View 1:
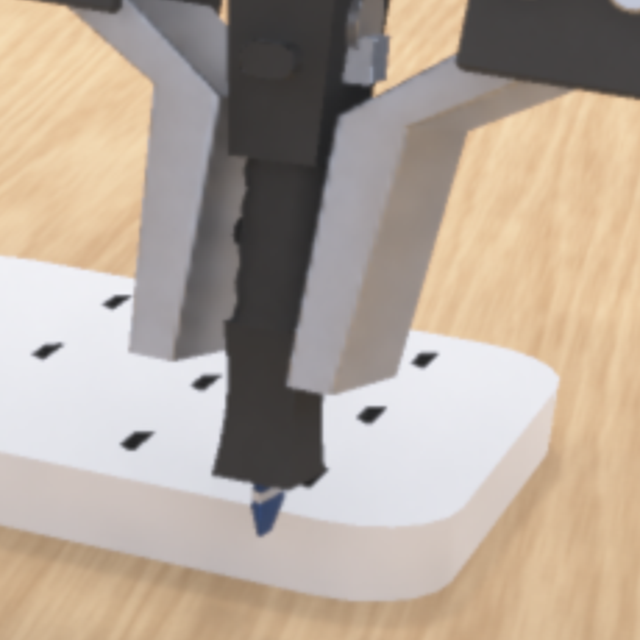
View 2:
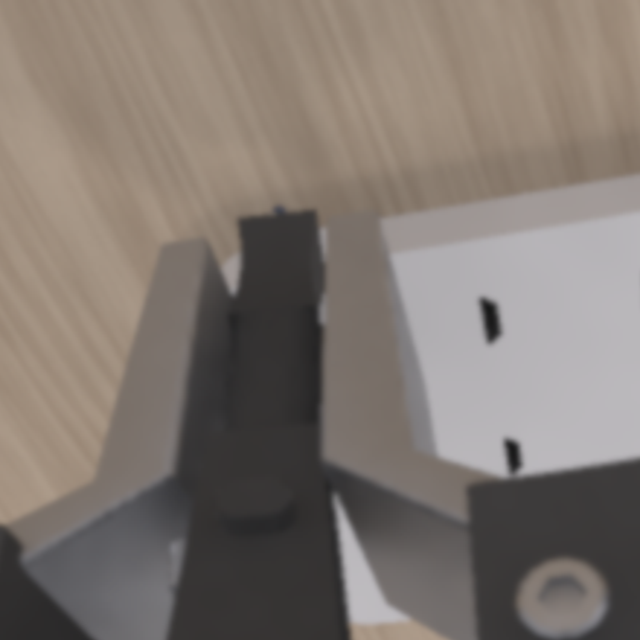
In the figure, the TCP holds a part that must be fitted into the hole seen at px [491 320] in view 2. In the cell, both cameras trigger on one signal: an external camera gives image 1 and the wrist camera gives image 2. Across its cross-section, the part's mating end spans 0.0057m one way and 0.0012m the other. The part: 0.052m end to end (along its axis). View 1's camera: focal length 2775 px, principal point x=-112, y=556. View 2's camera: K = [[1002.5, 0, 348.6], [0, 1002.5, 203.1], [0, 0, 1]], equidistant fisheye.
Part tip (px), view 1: x=263, y=533
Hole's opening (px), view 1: x=135, y=439
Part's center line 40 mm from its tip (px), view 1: x=303, y=70
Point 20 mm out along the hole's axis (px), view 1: x=155, y=235
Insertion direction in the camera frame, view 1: [-0.06, 0.92, 0.39]
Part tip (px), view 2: x=284, y=214
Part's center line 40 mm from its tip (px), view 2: x=274, y=554
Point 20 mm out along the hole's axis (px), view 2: x=509, y=454
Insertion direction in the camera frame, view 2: [0.03, -0.50, 0.87]
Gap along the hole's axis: 0.2 mm
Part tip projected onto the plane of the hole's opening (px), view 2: x=284, y=213
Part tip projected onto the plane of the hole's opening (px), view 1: x=263, y=536
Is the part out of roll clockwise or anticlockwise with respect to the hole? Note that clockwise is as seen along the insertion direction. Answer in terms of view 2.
Clockwise
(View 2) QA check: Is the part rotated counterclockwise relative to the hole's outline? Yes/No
No
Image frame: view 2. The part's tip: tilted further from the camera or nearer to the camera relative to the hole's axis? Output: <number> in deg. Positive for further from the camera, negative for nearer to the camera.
-4
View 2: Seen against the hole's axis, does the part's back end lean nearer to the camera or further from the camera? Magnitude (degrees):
Further, 4°
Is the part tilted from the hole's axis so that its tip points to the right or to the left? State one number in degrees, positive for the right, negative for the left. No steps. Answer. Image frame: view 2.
-4
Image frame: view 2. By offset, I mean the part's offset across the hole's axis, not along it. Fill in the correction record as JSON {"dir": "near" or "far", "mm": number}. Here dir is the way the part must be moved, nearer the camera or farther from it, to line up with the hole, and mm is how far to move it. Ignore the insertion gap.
{"dir": "far", "mm": 13.0}
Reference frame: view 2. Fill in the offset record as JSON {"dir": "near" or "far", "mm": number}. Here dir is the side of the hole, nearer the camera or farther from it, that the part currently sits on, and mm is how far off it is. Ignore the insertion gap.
{"dir": "near", "mm": 13.0}
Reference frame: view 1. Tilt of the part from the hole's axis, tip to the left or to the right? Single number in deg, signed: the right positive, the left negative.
1
